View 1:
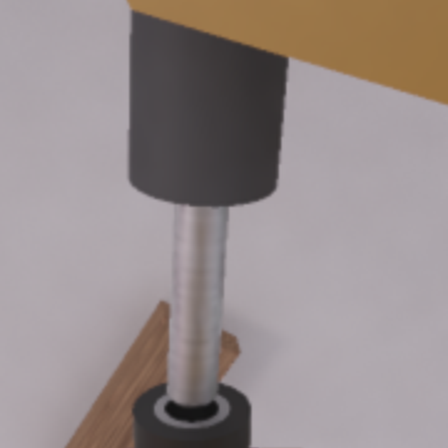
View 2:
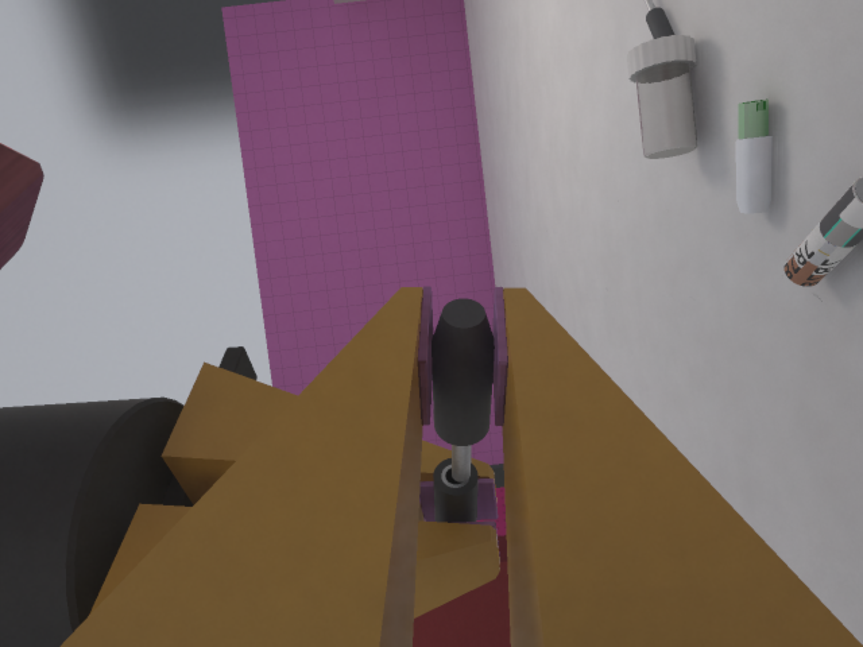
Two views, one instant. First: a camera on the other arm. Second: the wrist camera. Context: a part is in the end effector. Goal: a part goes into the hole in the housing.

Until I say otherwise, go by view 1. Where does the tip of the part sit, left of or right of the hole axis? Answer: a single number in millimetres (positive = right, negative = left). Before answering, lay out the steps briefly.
Leading end at [191, 399], hole at [191, 408]
Gap along the axis ≈ 0.2 mm
Pushed straight in, it lands at [191, 401]
Its miss has a component of 0.1 px left
Scale that way ≈ 12.47 px/mm
Offset = 0.1 / 12.47 = 0.0 mm
=> 0.0
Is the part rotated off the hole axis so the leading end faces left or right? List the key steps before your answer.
Leading end at [191, 399]
20 mm back along its center line: [204, 151]
If it were straight, that would be at [189, 152]
The difference has a component of 15.4 px right
At about 14.22 px/mm, that's 15.4 / 14.22 = 1.1 mm
Its rear end leans asin(1.1 / 20) = 3° that way, so its leading end points left
=> Left
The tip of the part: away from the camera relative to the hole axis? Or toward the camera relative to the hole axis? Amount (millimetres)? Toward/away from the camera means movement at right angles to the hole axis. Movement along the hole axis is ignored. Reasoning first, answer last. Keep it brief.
View 1: leading end at [191, 399], hole at [191, 408]
View 2: leading end at [460, 475], hole at [455, 475]
Let g be the gap along the axis, d the offset away from view 1's camera, and s the offset to the right in view 1
s ≈ 0.0 mm
In view 1 it looks 0.8 mm out along the axis: 0.86 g + 0.51 d = 0.8
In view 2 it looks 1.1 mm across the axis (right is positive): 1.0 d - 0.02 s = 1.1
Solving: g = 0.3 mm, d = 1.1 mm
=> Away, 1.1 mm
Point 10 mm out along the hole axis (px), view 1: [190, 293]
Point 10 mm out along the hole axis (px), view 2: [455, 445]
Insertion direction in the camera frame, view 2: [0.02, 0.76, 0.65]
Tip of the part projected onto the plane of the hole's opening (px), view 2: [460, 475]
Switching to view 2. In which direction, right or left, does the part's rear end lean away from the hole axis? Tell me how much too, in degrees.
0°
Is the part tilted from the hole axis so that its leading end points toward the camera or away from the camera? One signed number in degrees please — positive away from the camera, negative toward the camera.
3
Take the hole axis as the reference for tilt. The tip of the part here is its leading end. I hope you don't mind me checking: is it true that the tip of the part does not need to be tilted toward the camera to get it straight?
No
